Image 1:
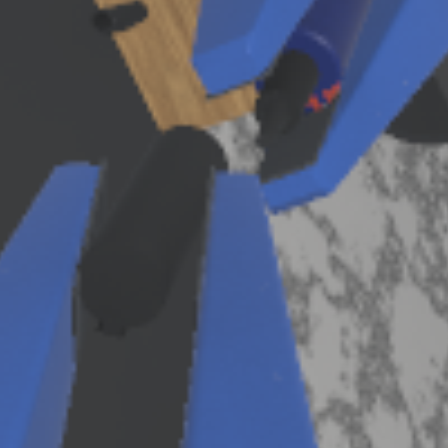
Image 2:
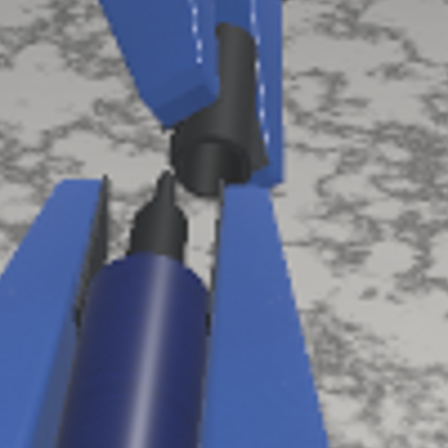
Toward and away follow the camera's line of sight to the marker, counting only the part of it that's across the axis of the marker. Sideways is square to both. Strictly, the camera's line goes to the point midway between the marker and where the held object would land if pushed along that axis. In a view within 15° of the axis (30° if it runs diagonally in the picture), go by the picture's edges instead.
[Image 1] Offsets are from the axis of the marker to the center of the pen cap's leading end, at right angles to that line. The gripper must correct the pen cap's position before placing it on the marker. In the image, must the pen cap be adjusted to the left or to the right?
To the right
